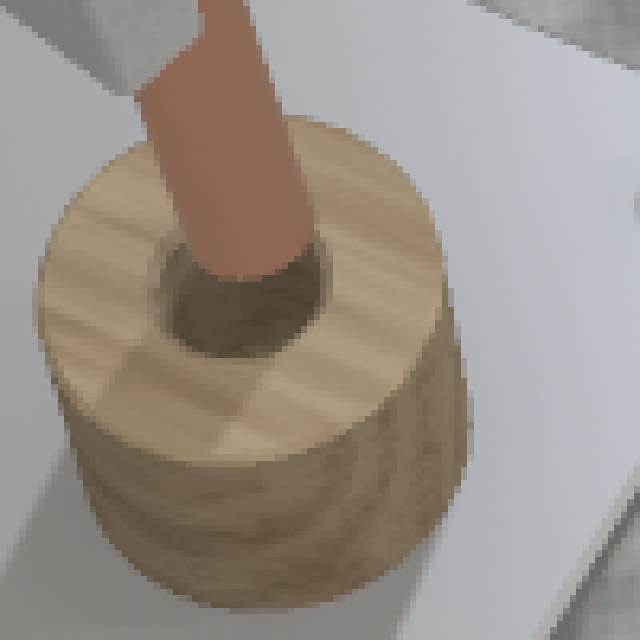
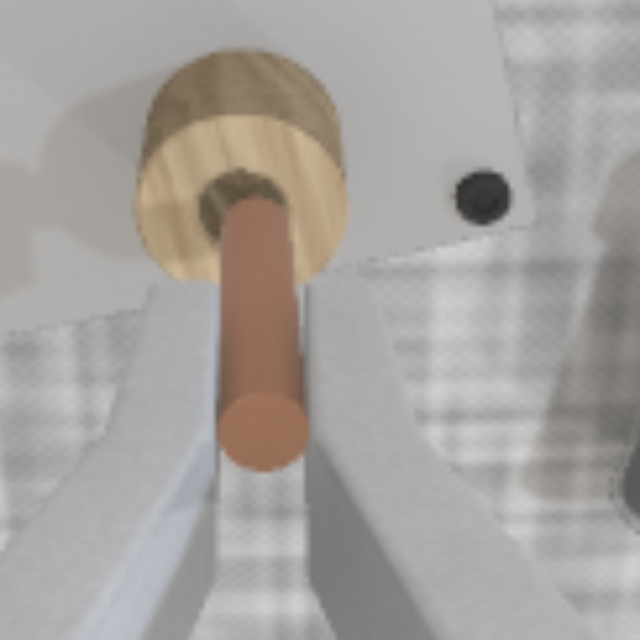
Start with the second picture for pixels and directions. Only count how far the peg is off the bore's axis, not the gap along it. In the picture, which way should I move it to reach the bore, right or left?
left
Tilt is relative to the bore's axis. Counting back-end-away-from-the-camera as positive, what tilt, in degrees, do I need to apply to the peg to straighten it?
8 degrees
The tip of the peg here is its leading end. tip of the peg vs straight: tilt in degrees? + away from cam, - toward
+8°
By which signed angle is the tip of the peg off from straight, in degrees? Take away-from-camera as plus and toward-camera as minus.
+8°
